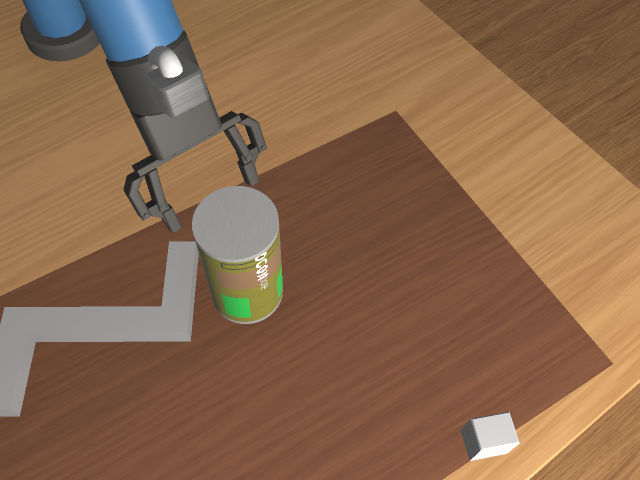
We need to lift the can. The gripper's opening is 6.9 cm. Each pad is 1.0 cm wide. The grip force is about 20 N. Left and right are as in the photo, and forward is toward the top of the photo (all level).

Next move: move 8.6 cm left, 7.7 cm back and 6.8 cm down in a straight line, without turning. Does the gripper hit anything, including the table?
Yes
